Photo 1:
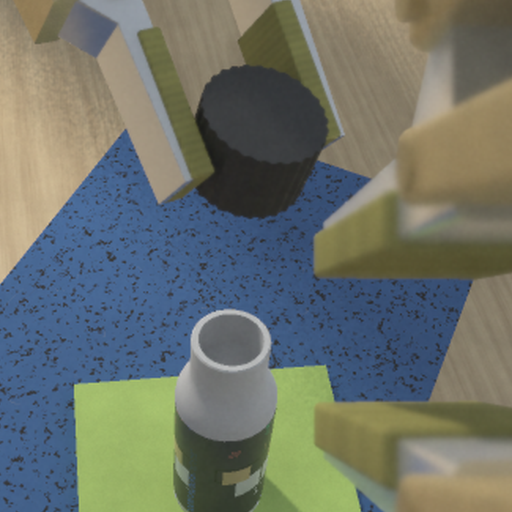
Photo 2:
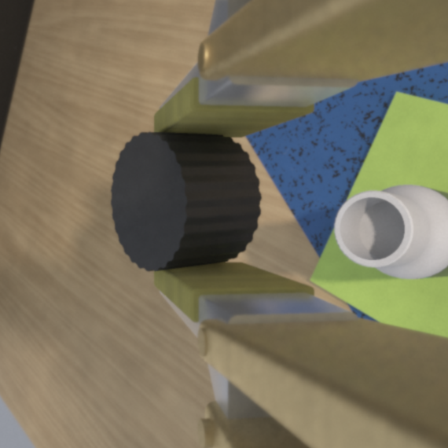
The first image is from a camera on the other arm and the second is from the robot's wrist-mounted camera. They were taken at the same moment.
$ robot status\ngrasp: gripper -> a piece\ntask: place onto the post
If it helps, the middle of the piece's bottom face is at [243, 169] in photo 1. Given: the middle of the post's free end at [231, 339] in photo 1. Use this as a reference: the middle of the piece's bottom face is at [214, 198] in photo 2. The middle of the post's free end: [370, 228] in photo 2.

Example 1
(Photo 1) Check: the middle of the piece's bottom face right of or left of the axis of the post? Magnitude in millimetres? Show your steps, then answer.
Leading end at [243, 169], post at [231, 339]
Gap along the axis ≈ 86.9 mm
Pushed straight on, it lands at [227, 355]
Its miss has a component of 2.5 px left
Scale that way ≈ 2.81 px/mm
Offset = 2.5 / 2.81 = 0.9 mm
So: left, 0.9 mm
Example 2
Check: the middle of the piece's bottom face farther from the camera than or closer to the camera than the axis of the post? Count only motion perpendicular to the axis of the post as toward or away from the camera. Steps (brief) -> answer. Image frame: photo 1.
Photo 1: leading end at [243, 169], post at [231, 339]
Photo 2: leading end at [214, 198], post at [370, 228]
Let g be the gap along the axis, d the offset away from photo 1's camera, and s the offset to the right in photo 1
s ≈ -0.9 mm
In photo 1 it looks 48.0 mm out along the axis: 0.62 g + 0.79 d = 48.0
In photo 2 it looks 38.7 mm out along the axis: 0.38 g - 0.78 d + 0.49 s = 38.7
Solving: g = 87.2 mm, d = -7.7 mm
So: closer
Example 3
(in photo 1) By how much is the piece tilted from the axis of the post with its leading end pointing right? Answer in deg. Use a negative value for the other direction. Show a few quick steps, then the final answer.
Leading end at [243, 169]
20 mm back along its center line: [263, 119]
If it were straight, that would be at [248, 112]
The difference has a component of 15.2 px right
At about 3.78 px/mm, that's 15.2 / 3.78 = 4.0 mm
Its back end leans asin(4.0 / 20) = 12° that way, so its leading end points left
So: -12
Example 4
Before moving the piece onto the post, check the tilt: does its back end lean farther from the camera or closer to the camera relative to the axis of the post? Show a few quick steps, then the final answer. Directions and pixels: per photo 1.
Leading end at [243, 169]
20 mm back along its center line: [263, 119]
If it were straight, that would be at [248, 112]
The difference has a component of 4.5 px closer to the camera
At about 2.42 px/mm, that's 4.5 / 2.42 = 1.9 mm
Its back end leans asin(1.9 / 20) = 5° that way, so its leading end points farther from the camera
So: closer
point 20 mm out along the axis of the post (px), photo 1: [234, 303]
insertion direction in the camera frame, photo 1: [-0.07, 0.61, 0.79]
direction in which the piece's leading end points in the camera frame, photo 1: [-0.27, 0.51, 0.82]
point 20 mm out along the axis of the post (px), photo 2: [346, 226]
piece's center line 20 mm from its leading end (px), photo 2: [153, 201]
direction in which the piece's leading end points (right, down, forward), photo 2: [0.87, -0.04, 0.50]
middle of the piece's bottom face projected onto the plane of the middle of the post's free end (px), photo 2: [356, 215]
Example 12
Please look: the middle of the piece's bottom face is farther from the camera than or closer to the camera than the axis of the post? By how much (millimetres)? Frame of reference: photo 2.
farther, 5.8 mm
